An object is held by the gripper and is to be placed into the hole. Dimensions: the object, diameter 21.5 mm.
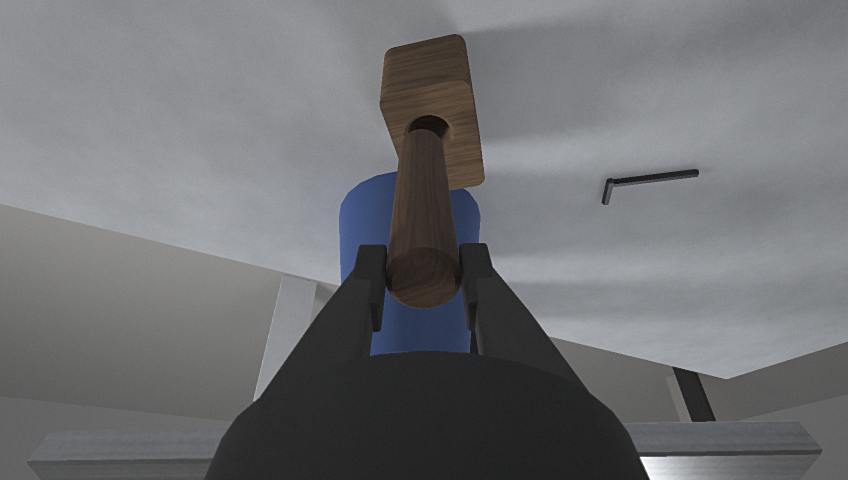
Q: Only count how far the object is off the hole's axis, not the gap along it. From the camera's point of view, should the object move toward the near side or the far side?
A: Toward the far side.

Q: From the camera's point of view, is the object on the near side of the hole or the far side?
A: The near side.

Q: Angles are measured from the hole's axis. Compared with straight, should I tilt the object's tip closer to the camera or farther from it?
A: Closer to the camera.

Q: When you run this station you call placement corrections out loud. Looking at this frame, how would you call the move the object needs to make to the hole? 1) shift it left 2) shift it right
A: 2

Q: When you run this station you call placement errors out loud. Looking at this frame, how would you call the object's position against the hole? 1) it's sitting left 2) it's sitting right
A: 1
